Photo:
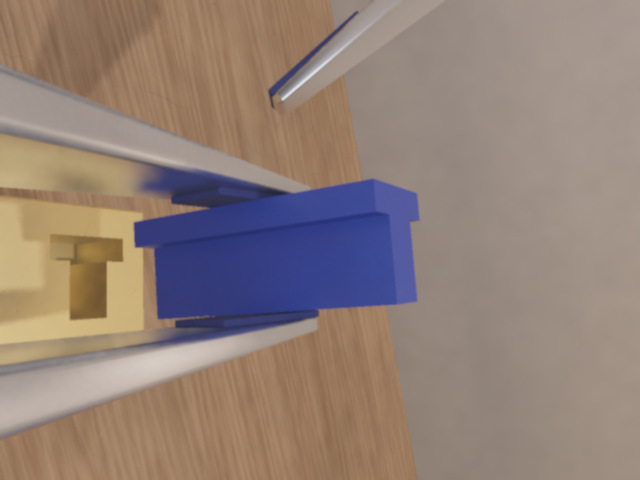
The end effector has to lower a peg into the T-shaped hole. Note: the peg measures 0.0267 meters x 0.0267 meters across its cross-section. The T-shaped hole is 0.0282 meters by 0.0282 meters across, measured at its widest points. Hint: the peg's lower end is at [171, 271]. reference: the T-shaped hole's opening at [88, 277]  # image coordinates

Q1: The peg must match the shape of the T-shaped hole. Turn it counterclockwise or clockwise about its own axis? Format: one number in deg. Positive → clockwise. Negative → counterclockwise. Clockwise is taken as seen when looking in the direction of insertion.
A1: 1
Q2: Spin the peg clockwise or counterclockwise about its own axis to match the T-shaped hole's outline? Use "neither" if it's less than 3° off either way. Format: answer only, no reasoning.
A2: neither
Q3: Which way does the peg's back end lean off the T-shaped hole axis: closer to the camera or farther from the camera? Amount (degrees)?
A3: farther, 4°
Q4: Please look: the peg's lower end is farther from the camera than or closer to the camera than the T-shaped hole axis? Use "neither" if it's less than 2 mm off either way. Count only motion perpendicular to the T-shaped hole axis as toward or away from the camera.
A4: closer
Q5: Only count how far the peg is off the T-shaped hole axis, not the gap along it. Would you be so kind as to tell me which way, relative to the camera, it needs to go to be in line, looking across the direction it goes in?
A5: Away from the camera
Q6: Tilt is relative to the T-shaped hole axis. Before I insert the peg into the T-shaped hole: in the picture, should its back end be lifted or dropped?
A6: Dropped
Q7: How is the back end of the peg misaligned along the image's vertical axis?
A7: Tilted up
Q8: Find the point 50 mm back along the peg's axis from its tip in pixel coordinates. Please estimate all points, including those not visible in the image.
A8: [323, 253]
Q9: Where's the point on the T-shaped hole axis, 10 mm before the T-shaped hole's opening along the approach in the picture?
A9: [107, 276]
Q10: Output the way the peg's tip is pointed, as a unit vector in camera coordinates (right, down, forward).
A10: [-0.87, 0.11, 0.48]
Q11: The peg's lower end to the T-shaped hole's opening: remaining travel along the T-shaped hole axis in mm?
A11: 46.8 mm
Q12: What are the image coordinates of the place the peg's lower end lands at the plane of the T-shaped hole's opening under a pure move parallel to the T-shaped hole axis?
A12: [73, 278]
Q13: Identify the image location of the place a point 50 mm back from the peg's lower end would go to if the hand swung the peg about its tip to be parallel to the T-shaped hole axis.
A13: [316, 260]
